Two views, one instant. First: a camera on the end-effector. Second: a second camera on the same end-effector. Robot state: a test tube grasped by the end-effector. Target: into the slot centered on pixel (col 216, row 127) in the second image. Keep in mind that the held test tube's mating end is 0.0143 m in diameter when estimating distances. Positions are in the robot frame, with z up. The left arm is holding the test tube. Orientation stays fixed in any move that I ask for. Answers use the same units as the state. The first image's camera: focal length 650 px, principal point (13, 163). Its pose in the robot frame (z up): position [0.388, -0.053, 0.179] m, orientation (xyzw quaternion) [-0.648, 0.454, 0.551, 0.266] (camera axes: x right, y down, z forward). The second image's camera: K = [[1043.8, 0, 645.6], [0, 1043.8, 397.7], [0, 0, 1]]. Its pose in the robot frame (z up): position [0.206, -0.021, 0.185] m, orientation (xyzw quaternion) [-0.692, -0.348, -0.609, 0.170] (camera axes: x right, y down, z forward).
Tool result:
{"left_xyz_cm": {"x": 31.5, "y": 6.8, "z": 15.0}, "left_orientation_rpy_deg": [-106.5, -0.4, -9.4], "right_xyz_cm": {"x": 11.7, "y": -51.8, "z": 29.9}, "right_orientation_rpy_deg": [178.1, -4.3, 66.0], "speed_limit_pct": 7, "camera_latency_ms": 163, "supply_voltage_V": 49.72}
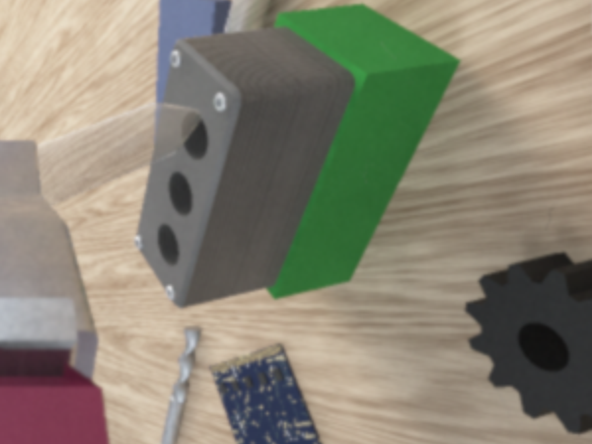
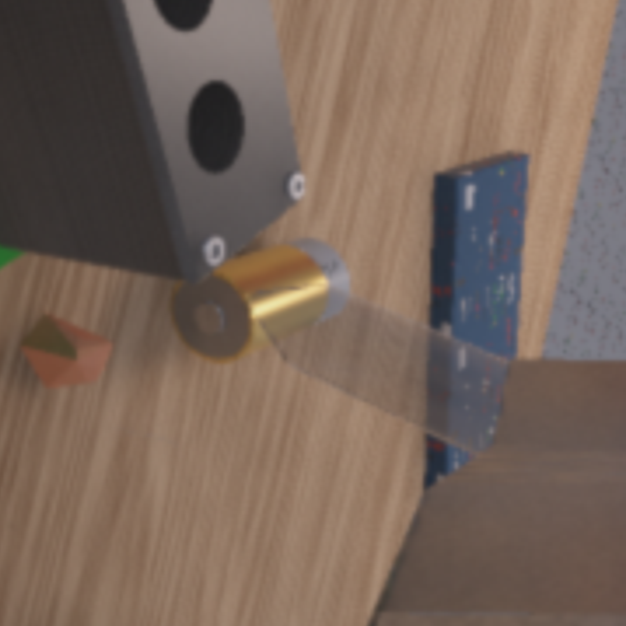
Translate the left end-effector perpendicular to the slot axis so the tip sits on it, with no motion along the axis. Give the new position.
{"x": 29.7, "y": 8.8, "z": 15.0}

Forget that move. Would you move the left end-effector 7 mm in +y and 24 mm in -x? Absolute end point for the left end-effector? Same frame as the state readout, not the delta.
{"x": 29.1, "y": 7.5, "z": 15.0}
